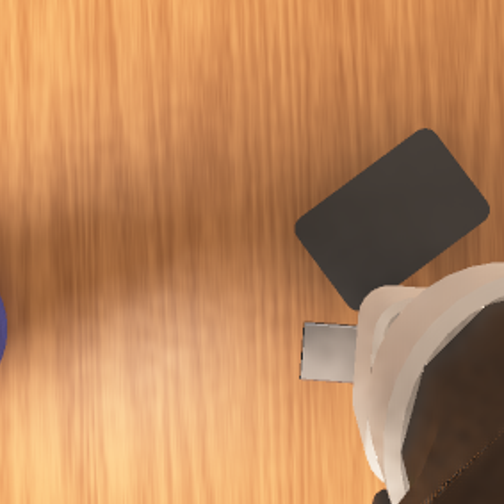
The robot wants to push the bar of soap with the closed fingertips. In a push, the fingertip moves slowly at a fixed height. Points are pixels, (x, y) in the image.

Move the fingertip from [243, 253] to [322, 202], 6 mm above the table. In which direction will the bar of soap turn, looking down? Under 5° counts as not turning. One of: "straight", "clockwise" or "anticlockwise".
clockwise
